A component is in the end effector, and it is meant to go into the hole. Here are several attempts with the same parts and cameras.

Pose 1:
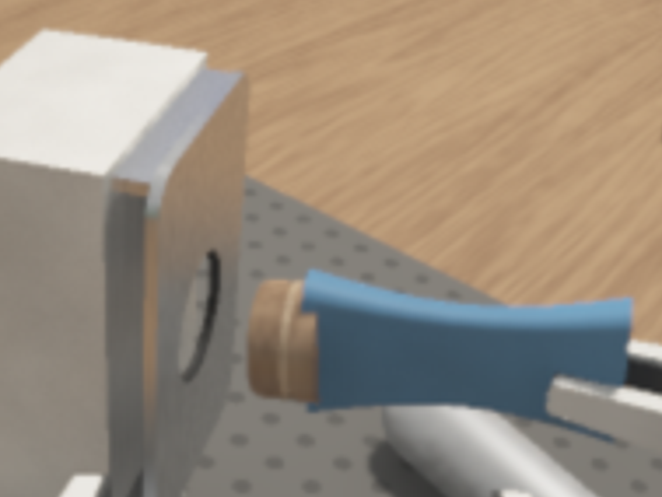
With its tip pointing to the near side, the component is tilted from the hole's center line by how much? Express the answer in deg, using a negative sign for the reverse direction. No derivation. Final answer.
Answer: -3
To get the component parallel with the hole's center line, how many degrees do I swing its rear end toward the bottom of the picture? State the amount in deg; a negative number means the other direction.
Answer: 7
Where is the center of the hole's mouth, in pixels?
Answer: (200, 316)

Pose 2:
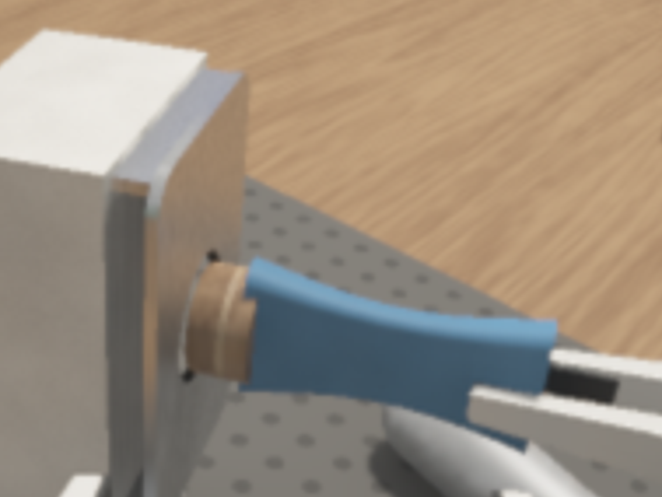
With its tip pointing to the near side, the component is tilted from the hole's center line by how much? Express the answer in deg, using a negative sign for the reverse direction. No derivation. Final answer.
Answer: 0
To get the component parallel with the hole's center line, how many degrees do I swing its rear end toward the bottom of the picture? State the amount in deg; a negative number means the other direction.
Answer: 0
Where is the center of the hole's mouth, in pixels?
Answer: (200, 316)

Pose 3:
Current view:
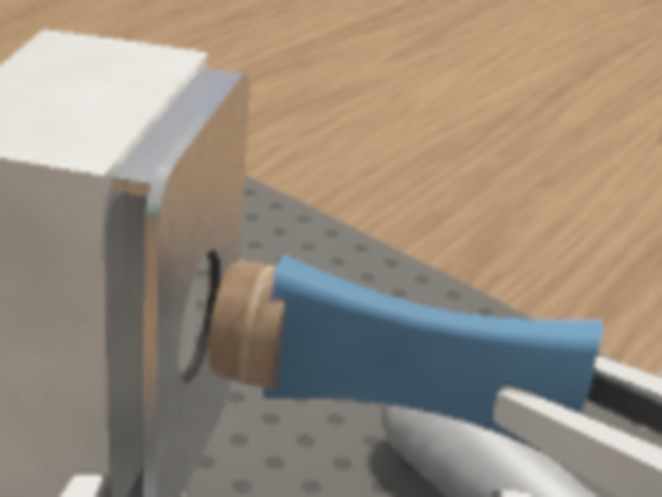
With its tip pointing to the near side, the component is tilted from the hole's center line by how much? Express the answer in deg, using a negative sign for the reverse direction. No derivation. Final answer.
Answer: 0
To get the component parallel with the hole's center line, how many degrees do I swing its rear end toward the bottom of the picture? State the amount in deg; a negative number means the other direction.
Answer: 0
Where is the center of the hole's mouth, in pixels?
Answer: (200, 316)

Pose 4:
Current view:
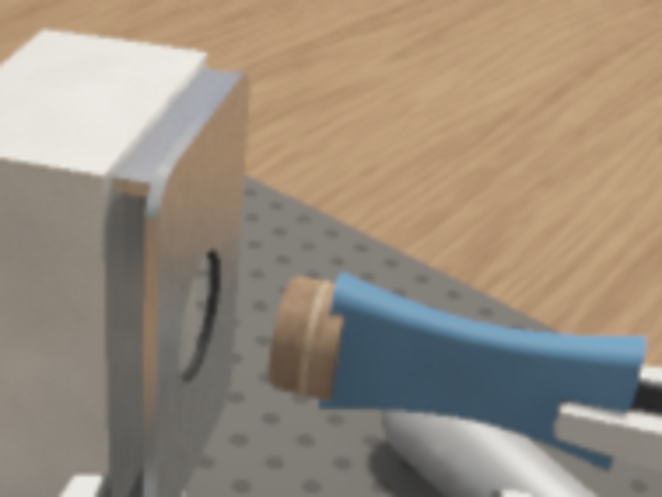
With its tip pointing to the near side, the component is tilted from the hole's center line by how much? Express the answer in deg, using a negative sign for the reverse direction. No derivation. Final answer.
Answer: 0
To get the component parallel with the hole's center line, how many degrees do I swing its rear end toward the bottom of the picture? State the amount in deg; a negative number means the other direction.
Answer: 0
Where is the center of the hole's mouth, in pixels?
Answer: (200, 316)

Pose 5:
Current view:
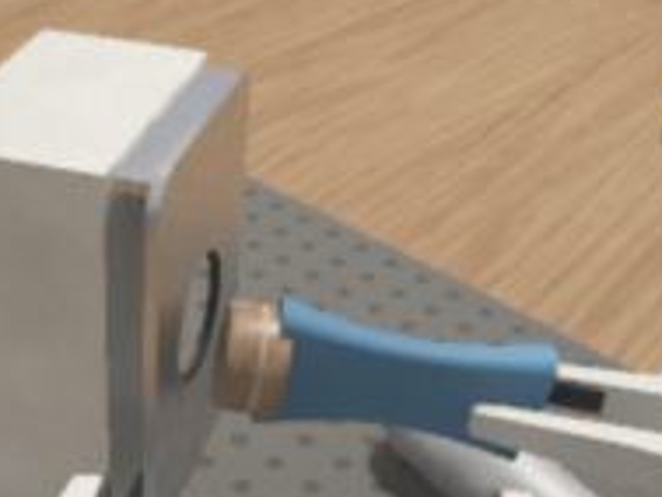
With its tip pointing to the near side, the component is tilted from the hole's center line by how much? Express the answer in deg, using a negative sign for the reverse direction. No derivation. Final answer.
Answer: 19
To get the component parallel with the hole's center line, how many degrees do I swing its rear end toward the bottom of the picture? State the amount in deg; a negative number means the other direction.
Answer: 3
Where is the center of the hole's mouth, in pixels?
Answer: (200, 316)

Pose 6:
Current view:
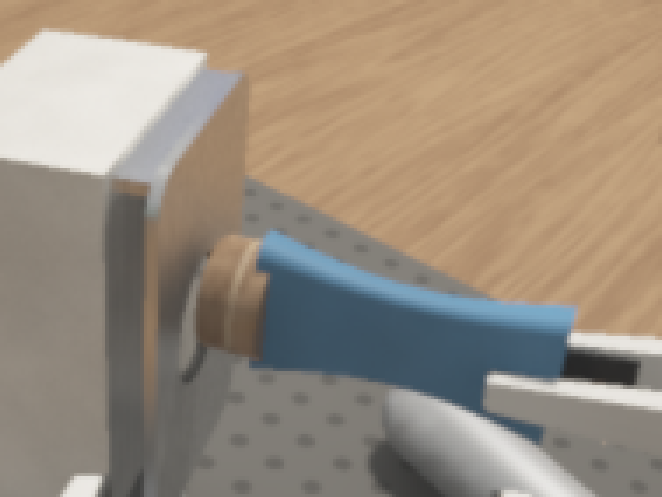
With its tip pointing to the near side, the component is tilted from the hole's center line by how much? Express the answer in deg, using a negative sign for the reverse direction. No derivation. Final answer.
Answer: -3
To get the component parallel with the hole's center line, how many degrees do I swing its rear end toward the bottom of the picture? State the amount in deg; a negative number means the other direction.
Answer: -2
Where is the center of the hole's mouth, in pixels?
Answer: (200, 316)
